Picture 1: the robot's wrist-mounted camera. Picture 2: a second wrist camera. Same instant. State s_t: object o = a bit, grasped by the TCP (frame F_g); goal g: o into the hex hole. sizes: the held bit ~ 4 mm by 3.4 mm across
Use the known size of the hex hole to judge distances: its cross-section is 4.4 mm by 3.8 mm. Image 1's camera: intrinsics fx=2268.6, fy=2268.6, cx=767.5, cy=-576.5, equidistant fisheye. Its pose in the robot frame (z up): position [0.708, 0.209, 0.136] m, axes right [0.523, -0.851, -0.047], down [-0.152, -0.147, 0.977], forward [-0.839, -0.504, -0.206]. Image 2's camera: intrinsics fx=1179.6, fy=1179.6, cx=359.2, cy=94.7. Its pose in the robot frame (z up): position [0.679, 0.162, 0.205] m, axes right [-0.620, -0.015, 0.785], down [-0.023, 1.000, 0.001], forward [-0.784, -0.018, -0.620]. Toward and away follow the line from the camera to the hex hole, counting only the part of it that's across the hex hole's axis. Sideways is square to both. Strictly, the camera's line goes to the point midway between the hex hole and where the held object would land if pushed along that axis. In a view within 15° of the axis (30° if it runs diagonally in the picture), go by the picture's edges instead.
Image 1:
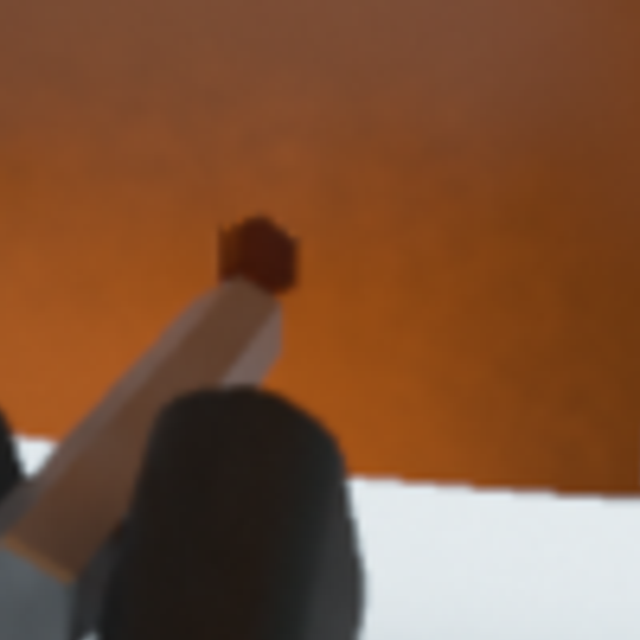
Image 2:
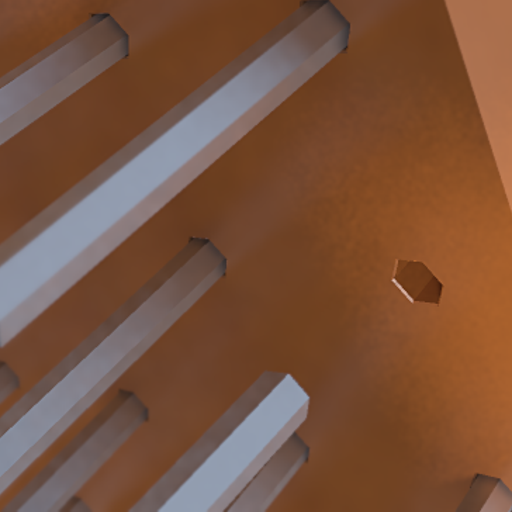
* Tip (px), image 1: (239, 323)
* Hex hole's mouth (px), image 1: (256, 258)
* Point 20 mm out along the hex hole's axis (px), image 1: (140, 338)
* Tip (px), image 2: (288, 391)
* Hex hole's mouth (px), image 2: (417, 283)
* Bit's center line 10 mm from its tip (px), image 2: (187, 499)
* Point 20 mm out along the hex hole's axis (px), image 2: (255, 479)
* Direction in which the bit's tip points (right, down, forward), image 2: [0.54, -0.44, 0.71]
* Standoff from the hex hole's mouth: 15.0 mm
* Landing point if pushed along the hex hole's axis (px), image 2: (406, 253)
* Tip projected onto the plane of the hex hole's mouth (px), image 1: (313, 265)
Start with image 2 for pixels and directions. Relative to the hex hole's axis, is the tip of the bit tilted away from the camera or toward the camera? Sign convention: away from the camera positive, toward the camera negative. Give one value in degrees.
3
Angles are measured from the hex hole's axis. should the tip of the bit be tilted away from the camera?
no
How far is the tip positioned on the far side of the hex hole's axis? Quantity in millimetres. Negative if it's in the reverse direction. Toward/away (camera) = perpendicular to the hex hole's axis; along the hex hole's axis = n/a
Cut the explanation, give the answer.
-1.8
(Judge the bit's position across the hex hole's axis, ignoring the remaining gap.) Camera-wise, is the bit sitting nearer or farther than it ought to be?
nearer
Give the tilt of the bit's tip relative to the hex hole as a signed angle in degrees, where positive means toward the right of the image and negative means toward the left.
+2°
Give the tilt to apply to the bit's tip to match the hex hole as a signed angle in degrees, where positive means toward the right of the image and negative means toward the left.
-2°
